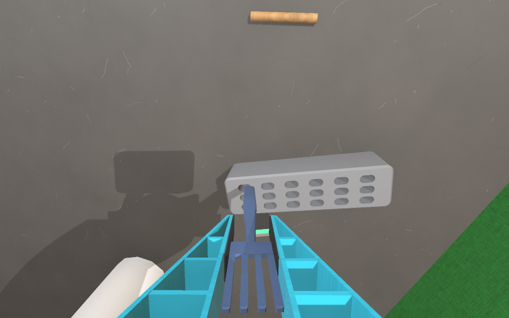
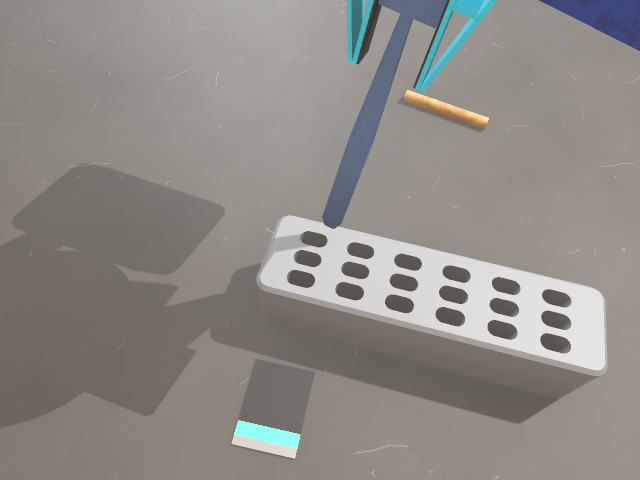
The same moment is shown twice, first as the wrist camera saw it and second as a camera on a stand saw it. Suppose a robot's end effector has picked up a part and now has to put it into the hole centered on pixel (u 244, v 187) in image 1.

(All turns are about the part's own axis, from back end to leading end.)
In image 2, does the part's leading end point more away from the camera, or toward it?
Away
